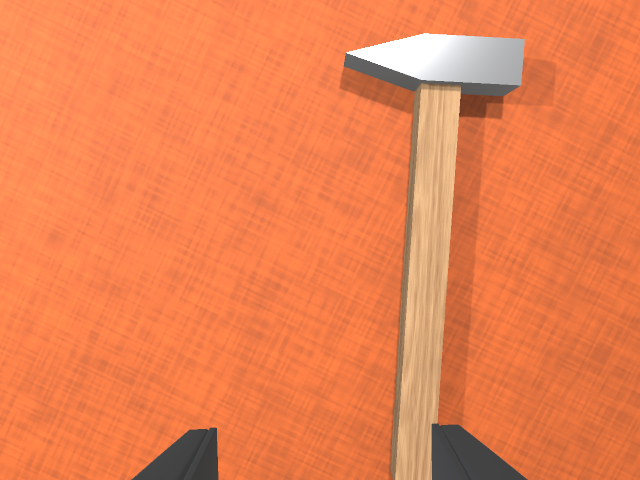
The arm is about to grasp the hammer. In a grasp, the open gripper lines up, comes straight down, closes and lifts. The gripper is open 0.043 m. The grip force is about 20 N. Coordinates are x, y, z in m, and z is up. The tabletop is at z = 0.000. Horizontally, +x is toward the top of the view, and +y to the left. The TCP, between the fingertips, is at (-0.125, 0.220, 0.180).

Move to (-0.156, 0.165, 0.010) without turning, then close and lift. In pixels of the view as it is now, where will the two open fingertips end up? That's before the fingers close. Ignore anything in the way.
(381, 356) and (457, 354)

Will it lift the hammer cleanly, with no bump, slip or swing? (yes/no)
no

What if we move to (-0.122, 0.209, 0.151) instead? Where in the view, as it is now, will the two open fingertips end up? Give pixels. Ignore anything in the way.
(281, 391) and (446, 388)

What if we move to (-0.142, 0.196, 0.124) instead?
(329, 419) and (463, 417)

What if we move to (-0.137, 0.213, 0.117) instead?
(277, 395) and (405, 393)

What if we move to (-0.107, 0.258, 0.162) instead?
(73, 345) and (254, 341)

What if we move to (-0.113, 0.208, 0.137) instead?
(290, 342) and (438, 339)

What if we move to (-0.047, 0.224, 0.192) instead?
(167, 46) and (425, 41)

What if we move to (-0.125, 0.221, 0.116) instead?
(253, 361) and (381, 359)

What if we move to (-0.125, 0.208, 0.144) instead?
(286, 394) and (441, 391)
